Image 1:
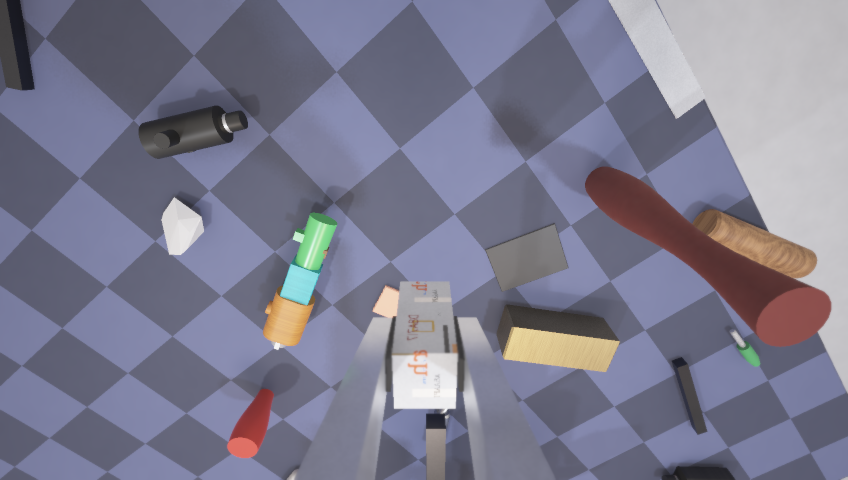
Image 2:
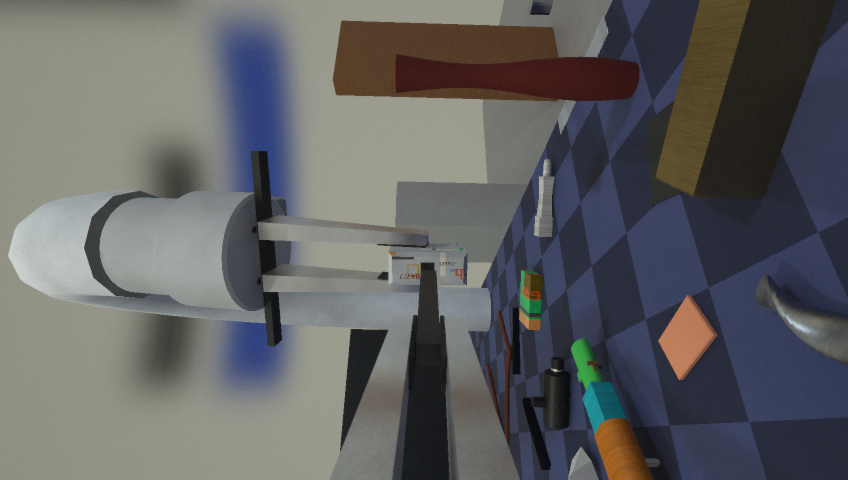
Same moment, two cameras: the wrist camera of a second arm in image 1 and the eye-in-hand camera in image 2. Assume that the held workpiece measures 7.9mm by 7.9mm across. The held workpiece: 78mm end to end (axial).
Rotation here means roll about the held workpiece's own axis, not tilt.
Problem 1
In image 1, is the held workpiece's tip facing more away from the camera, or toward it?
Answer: toward

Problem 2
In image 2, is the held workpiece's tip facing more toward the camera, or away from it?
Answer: away

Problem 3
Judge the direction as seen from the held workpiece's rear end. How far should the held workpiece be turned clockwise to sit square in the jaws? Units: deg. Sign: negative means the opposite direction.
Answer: 0
